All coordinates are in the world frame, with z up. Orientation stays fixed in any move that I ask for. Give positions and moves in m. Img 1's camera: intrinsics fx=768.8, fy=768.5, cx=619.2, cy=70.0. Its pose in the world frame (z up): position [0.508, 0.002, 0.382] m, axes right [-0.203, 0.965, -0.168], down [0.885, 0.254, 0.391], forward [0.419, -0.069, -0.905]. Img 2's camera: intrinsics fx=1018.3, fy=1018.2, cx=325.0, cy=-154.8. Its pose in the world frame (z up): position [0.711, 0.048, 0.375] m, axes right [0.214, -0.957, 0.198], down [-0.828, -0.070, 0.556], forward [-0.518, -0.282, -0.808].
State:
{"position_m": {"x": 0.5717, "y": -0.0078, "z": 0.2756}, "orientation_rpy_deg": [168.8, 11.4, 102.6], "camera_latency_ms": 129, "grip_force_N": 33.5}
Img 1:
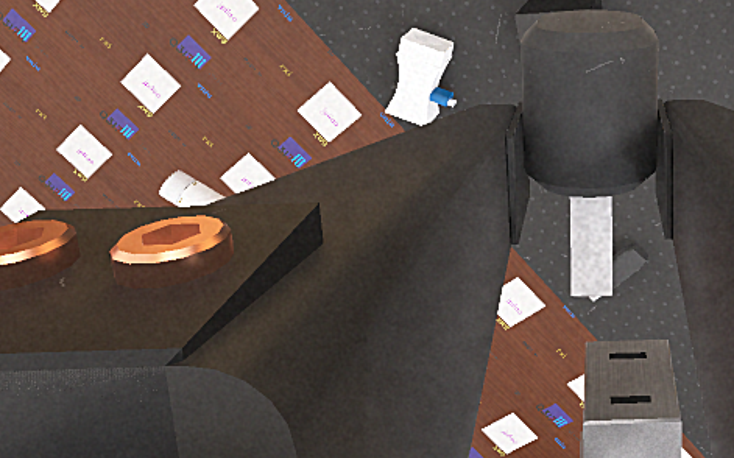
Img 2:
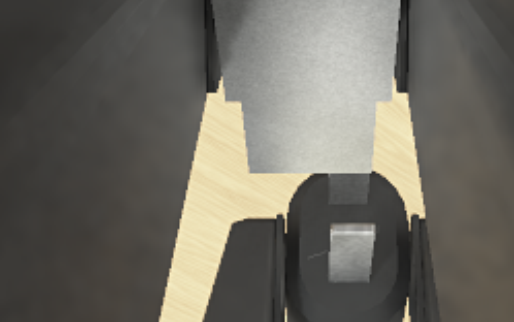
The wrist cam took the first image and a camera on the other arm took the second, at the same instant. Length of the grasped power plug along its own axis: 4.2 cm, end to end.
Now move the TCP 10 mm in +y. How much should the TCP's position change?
{"x": 0.0000, "y": 0.0100, "z": 0.0000}

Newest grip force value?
33.5 N

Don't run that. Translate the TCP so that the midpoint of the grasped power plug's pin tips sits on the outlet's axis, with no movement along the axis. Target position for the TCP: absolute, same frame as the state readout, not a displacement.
{"x": 0.5712, "y": -0.0027, "z": 0.2713}
